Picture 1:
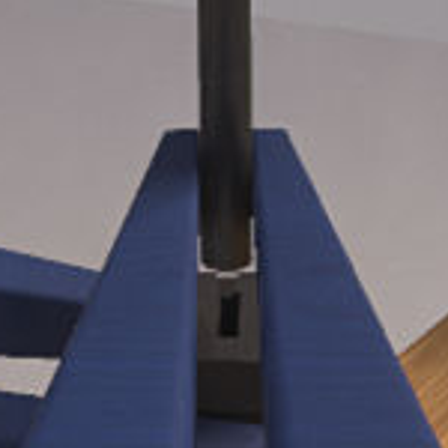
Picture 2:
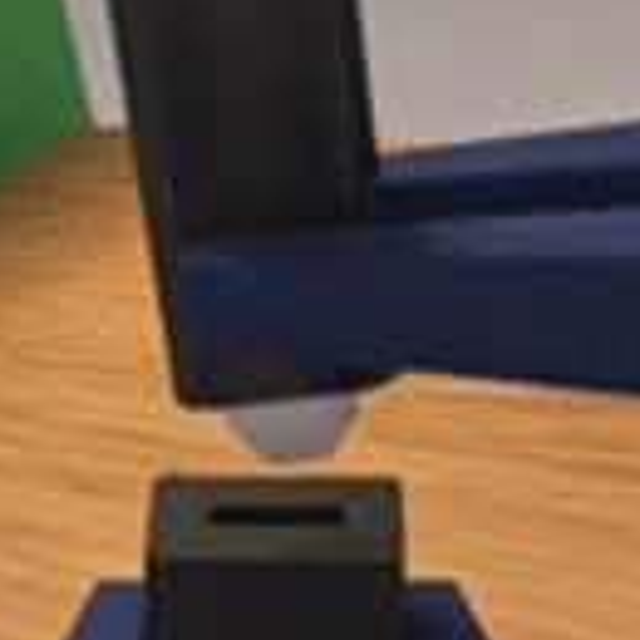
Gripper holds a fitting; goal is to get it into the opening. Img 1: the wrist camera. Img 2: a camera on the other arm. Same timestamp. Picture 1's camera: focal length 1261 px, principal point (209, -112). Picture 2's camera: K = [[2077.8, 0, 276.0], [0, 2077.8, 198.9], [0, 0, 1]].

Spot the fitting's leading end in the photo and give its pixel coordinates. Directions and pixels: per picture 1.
(226, 288)
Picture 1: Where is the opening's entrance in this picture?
(228, 313)
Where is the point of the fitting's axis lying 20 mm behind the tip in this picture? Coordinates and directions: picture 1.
(225, 131)
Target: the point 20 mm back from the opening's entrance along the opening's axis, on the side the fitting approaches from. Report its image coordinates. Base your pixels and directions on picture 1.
(226, 169)
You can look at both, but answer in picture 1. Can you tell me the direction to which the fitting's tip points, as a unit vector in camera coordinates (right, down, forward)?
[0.01, 0.99, 0.16]
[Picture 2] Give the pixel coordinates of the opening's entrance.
(276, 515)
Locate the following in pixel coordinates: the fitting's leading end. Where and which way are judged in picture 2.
(299, 458)
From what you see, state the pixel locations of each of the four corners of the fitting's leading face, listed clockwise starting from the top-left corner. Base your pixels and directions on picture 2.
(267, 458), (331, 450), (332, 458), (268, 466)
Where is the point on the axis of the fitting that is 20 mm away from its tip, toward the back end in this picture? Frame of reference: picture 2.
(261, 193)
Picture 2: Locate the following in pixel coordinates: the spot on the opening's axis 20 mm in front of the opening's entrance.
(275, 255)
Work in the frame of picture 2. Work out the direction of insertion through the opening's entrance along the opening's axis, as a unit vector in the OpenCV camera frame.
[0.00, 0.92, 0.39]
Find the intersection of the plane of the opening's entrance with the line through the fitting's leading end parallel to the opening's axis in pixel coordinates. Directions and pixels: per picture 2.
(299, 516)
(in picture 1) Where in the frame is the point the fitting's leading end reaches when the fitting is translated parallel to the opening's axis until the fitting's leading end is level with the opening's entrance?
(227, 321)
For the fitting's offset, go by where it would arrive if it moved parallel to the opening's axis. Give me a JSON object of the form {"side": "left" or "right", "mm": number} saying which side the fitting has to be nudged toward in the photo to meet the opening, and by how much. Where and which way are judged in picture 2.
{"side": "left", "mm": 1.6}
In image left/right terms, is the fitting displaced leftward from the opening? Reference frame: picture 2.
No
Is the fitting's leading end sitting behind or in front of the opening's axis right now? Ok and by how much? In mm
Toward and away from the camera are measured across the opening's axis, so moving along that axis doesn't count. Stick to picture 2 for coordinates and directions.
0.1 mm in front
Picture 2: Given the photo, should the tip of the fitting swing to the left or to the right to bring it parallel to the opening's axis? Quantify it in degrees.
7.3° left
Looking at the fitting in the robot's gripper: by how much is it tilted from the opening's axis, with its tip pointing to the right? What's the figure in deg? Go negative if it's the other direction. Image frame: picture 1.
-0.2
